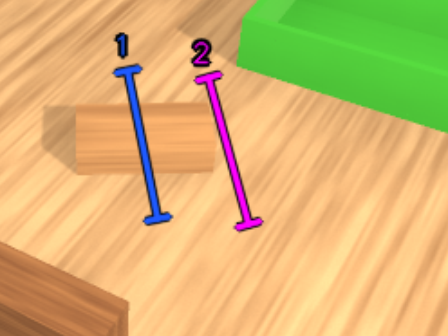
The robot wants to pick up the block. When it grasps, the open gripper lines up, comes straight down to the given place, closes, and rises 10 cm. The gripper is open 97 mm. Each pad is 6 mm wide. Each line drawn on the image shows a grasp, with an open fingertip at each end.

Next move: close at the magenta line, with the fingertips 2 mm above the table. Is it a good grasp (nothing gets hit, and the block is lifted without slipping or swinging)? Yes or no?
No
